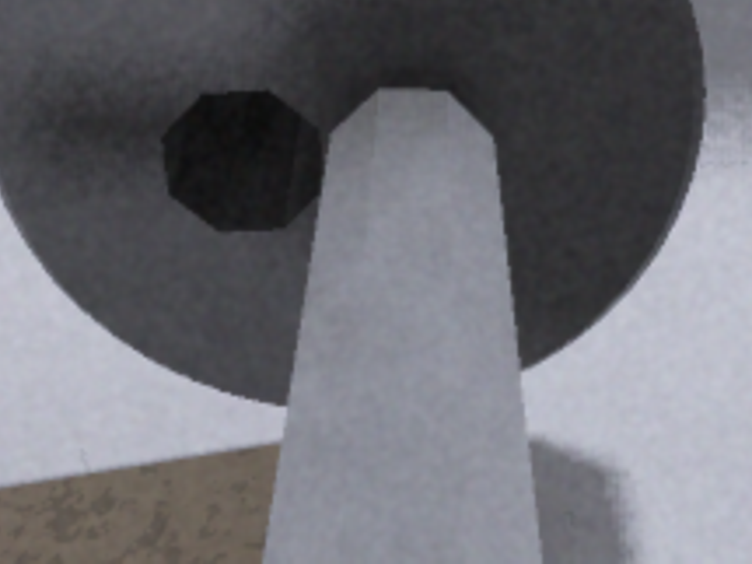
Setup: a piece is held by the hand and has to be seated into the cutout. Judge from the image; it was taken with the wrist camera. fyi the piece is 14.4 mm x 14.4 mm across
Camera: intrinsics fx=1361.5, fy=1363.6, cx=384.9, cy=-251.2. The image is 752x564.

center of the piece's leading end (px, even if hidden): [411, 164]
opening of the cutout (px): [243, 162]
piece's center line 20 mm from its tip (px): [409, 283]
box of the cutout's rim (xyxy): [162, 90, 324, 232]
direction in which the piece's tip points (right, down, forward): [0.03, -0.15, 0.99]
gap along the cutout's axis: 2.7 mm
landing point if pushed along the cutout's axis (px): [411, 147]
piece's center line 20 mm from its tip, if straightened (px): [410, 313]
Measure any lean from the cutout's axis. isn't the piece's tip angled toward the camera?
no
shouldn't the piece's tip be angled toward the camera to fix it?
yes
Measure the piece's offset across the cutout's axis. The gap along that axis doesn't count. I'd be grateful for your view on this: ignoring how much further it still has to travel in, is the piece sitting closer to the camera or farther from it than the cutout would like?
closer
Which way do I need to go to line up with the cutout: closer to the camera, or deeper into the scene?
Deeper into the scene.
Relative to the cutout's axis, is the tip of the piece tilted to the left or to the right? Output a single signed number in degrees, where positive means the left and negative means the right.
-1
